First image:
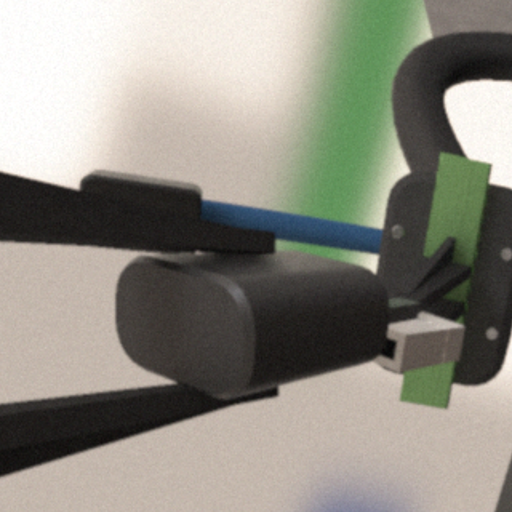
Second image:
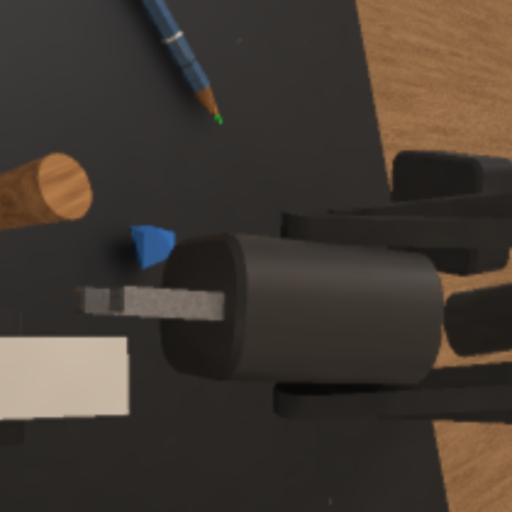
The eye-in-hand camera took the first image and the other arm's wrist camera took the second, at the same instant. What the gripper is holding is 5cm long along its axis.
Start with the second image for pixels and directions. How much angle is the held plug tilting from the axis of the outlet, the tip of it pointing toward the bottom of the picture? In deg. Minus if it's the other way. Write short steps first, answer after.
Tip at (94, 300)
50 mm back along its center line: (388, 318)
If it were straight, that would be at (394, 306)
The difference has a component of 11.6 px toward the bottom of the picture
At about 5.64 px/mm, that's 11.6 / 5.64 = 2.1 mm
Its back end leans asin(2.1 / 50) = 2° that way, so its tip points toward the top of the picture
So: -2
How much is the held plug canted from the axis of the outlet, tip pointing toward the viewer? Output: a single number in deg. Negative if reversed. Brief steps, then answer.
Tip at (94, 300)
50 mm back along its center line: (388, 318)
If it were straight, that would be at (394, 306)
The difference has a component of 5.5 px away from the viewer
At about 2.6 px/mm, that's 5.5 / 2.6 = 2.1 mm
Its back end leans asin(2.1 / 50) = 2° that way, so its tip points toward the viewer
So: +2
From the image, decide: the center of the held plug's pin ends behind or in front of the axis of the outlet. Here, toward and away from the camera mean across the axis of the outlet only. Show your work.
The second image: tip at (94, 300), outlet at (99, 375)
The first image: tip at (375, 299), outlet at (353, 334)
Let g be the gap along the axis, d the offset away from the second image's camera, and s the offset downward in the second image
s ≈ -10.9 mm
In the second image it looks -0.5 mm out along the axis: 0.98 g - 0.2 d - 0.01 s = -0.5
In the first image it looks -6.2 mm out along the axis: 0.73 g - 0.64 d + 0.23 s = -6.2
Solving: g = 0.7 mm, d = 6.6 mm
So: Behind
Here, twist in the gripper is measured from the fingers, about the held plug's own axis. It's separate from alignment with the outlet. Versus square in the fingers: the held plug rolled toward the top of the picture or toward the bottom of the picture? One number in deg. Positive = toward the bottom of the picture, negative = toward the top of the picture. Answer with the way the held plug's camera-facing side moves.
-12
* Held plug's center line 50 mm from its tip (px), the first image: (176, 326)
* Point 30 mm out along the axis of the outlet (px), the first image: (245, 348)
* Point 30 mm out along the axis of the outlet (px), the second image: (297, 371)
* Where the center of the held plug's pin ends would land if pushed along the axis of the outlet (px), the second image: (89, 300)
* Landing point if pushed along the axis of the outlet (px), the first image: (377, 299)
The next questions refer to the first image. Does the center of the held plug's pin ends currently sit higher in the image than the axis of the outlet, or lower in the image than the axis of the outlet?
Higher
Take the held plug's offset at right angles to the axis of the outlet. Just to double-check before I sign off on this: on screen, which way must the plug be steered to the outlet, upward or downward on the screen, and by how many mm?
Downward, 8.4 mm
